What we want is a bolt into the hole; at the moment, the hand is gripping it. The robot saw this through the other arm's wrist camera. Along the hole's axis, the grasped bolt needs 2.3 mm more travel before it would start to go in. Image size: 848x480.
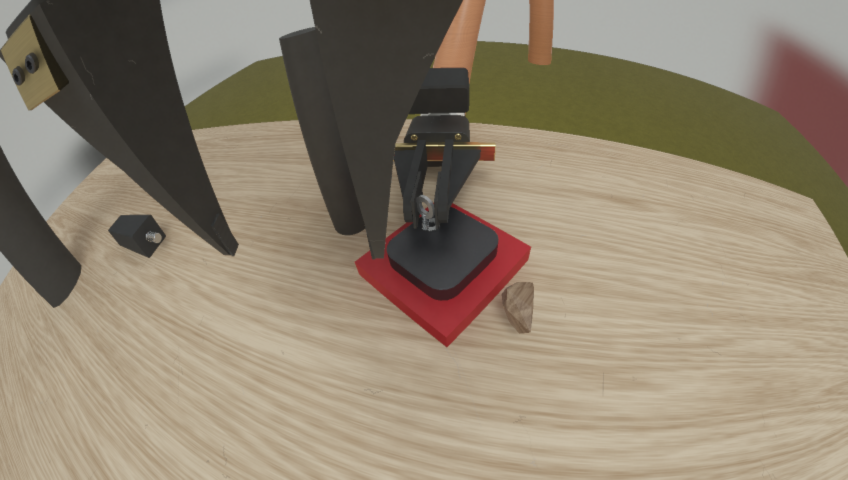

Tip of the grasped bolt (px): [425, 228]
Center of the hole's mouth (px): [431, 224]
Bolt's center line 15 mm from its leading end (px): [425, 209]
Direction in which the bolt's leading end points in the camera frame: [0.01, 0.72, 0.69]
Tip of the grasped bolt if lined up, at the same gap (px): [431, 221]
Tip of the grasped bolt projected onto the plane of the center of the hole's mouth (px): [425, 230]

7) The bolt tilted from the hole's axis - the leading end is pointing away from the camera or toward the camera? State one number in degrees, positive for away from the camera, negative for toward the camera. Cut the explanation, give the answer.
-3

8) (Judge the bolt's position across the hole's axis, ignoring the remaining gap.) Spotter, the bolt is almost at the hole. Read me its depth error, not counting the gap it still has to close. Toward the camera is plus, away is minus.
+5 mm

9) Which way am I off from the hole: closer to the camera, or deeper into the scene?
Closer to the camera.
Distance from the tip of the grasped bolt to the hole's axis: 7 mm
